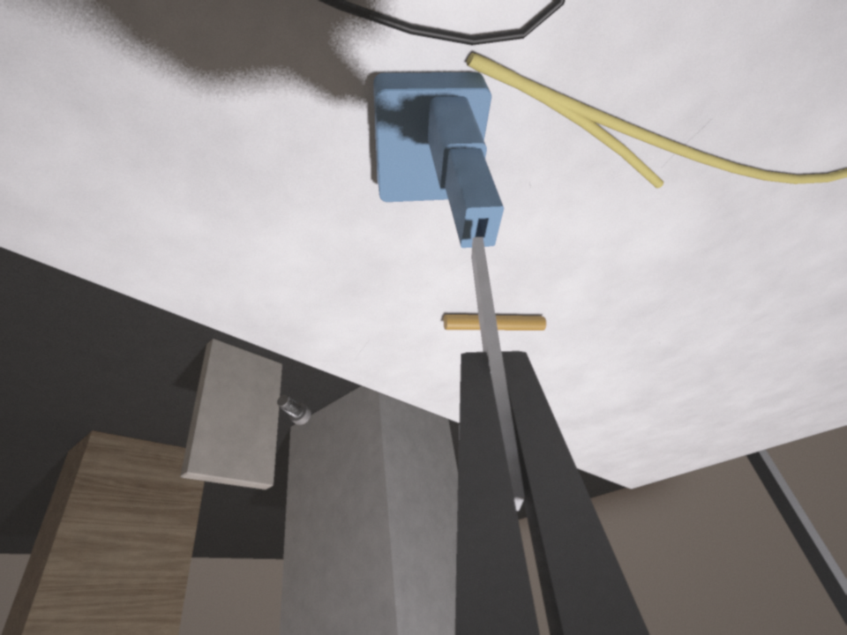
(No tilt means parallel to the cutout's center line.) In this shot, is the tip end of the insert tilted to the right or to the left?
It's tilted to the right.

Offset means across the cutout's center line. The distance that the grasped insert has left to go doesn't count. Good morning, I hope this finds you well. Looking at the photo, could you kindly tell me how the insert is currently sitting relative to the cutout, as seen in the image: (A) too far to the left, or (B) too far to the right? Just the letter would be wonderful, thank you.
A

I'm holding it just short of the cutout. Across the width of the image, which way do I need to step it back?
To the right.

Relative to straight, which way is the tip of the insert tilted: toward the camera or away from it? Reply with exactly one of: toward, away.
away

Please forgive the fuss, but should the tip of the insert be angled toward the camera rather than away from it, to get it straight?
Yes
